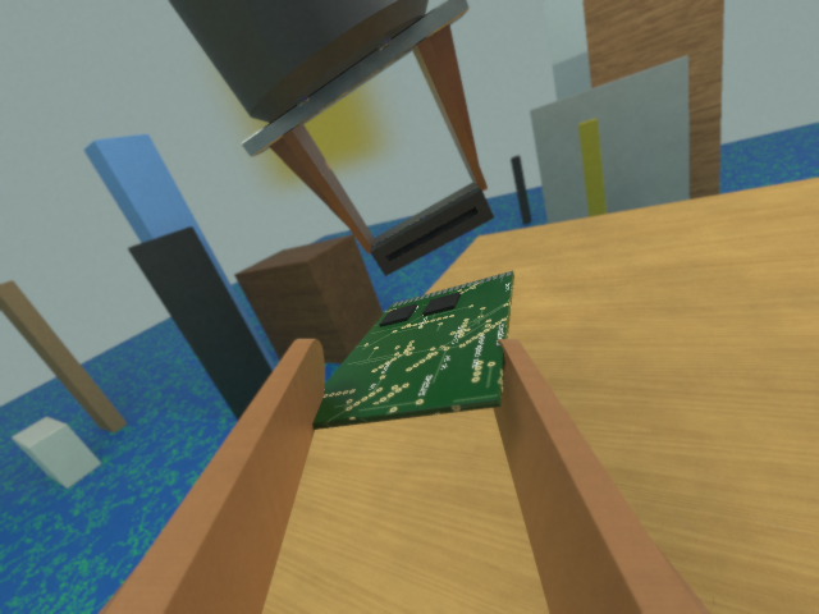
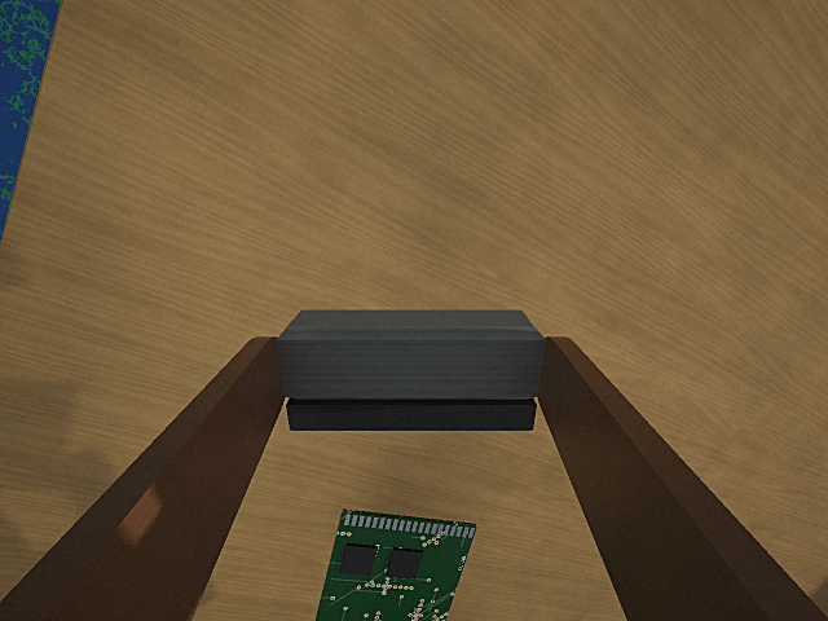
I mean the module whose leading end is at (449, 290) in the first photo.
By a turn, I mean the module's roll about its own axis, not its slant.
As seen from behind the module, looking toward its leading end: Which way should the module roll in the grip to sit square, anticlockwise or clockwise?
Clockwise
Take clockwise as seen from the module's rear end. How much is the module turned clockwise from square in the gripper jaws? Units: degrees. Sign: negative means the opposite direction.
-22
